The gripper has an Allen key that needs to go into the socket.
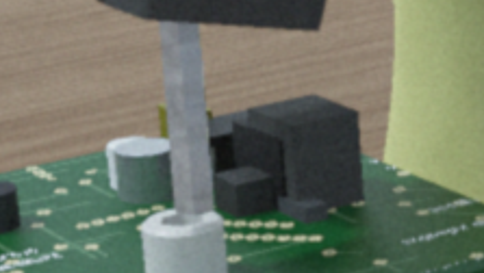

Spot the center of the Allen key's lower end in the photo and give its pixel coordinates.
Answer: [194, 210]
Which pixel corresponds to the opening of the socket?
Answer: [182, 219]
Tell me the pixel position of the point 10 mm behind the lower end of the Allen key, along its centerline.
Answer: [185, 98]
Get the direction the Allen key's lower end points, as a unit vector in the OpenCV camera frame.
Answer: [0.04, 0.93, 0.36]
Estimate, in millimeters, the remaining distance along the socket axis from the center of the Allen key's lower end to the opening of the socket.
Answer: 2 mm
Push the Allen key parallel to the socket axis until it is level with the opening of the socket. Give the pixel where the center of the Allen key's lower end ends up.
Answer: [196, 228]
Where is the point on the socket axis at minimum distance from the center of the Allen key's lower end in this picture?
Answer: [180, 201]
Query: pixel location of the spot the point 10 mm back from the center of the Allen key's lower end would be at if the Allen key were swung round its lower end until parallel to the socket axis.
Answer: [185, 98]
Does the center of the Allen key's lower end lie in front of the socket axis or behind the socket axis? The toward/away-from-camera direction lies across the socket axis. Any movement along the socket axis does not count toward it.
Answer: In front
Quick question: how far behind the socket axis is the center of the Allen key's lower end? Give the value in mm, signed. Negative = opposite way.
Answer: -3
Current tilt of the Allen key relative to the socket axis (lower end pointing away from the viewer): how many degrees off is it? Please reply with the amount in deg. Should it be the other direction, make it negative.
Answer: 0
